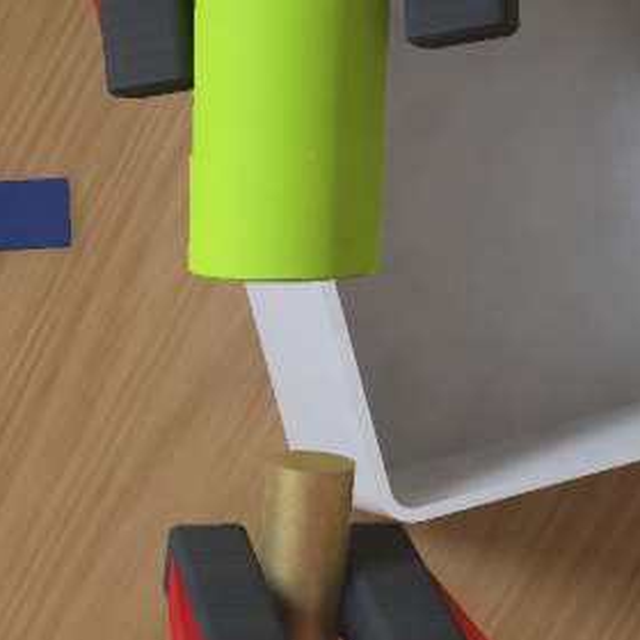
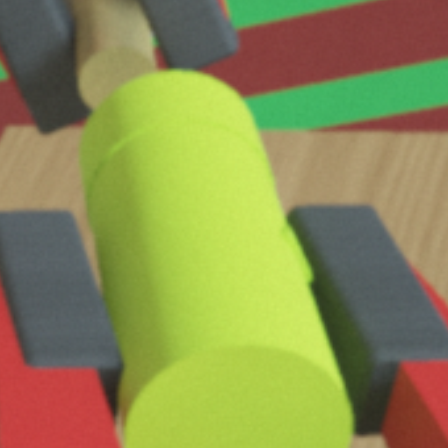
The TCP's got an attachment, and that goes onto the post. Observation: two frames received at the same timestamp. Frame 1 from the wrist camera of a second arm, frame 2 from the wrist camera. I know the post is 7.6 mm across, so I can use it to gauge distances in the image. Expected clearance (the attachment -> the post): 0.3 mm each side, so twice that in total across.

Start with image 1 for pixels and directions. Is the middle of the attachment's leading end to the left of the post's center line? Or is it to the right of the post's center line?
Left
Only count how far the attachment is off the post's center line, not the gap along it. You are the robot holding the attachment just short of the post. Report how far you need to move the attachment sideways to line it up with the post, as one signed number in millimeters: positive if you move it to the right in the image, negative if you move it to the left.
+3.6 mm
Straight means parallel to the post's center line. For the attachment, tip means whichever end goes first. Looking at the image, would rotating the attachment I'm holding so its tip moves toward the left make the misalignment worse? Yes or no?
No
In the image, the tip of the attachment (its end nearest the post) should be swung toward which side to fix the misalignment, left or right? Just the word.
left
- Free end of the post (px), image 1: (311, 461)
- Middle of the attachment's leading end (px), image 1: (282, 270)
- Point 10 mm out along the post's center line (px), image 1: (320, 347)
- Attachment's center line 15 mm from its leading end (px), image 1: (288, 83)
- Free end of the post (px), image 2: (118, 81)
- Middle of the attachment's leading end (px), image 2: (166, 149)
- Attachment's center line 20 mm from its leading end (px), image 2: (195, 265)
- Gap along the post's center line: 16.5 mm
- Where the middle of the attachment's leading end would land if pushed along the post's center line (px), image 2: (153, 69)
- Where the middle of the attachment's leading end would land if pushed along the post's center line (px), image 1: (269, 460)
